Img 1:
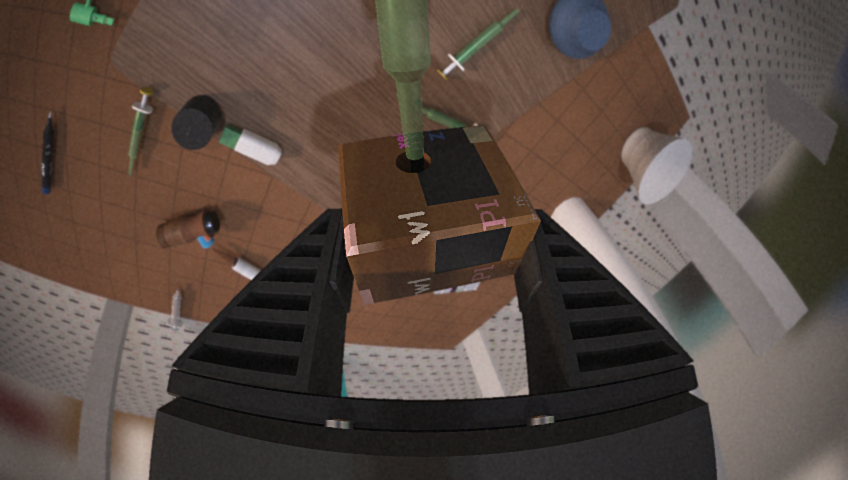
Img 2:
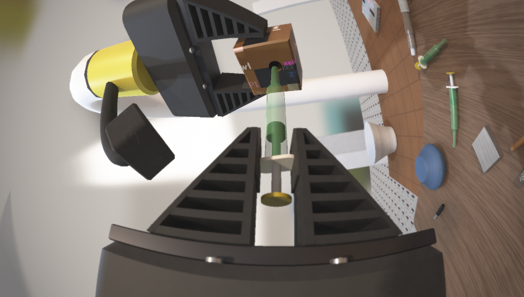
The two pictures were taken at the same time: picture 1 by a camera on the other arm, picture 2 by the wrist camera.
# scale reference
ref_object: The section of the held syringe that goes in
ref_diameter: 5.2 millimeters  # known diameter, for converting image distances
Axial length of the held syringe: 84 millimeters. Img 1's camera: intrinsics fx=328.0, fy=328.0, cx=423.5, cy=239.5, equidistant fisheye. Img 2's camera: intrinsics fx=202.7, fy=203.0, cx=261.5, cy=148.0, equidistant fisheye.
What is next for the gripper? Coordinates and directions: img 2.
Swing the held syringe's rear end 7 deg left and 5 deg to the far side, pivoting on its tip. Then guide it straight in.
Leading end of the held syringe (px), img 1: x=415, y=155
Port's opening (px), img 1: x=413, y=161
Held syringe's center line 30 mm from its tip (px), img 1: x=403, y=26
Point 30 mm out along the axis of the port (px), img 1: x=409, y=40
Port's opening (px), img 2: x=275, y=66
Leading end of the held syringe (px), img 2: x=275, y=68
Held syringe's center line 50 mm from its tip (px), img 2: x=276, y=129
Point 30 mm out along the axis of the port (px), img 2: x=268, y=99
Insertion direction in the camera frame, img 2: [0.16, -0.85, 0.51]
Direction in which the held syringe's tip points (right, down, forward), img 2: [0.03, -0.82, 0.57]
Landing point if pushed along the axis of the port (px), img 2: x=275, y=67
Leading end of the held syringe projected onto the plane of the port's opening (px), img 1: x=415, y=161
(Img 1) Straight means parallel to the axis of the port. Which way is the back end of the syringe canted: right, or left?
It's canted left.
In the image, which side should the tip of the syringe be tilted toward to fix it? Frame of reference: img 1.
Left
